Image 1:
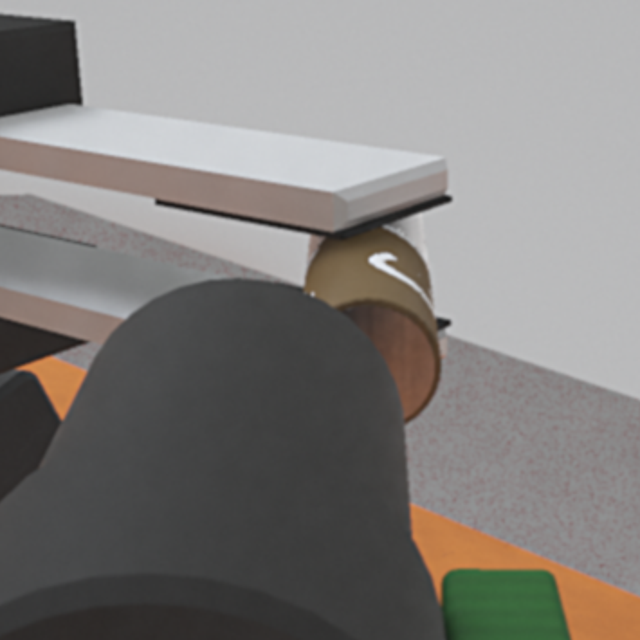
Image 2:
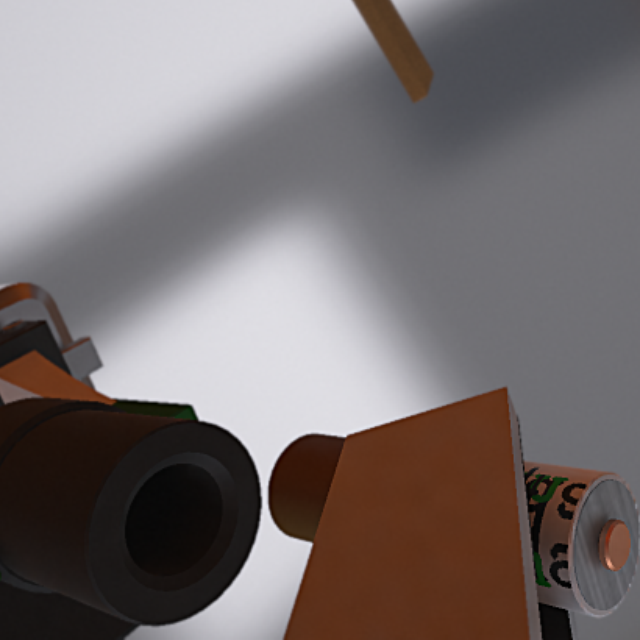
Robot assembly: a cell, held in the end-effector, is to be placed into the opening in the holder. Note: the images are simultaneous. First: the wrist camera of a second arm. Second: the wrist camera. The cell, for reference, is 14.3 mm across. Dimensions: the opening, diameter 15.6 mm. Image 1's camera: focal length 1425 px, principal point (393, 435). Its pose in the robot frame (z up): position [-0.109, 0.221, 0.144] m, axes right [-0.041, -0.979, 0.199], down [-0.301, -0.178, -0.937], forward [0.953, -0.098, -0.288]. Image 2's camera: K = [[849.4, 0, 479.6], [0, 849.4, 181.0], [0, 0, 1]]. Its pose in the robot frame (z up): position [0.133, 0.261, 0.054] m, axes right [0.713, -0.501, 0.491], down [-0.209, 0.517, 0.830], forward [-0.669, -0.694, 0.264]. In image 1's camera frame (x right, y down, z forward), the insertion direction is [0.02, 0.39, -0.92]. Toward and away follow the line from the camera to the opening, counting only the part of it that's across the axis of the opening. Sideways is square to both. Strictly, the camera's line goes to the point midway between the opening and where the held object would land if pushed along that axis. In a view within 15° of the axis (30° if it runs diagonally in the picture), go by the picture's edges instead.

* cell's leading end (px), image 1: (368, 368)
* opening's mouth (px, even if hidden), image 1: (242, 433)
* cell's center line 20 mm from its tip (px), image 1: (367, 300)
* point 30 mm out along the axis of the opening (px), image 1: (264, 322)
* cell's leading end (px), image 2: (307, 484)
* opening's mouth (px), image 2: (182, 520)
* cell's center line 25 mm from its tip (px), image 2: (435, 509)
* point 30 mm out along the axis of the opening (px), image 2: (312, 551)
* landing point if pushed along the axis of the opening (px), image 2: (240, 474)
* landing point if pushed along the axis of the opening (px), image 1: (369, 435)

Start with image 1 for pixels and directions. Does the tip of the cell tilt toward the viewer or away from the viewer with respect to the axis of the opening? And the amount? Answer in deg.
1.5° away
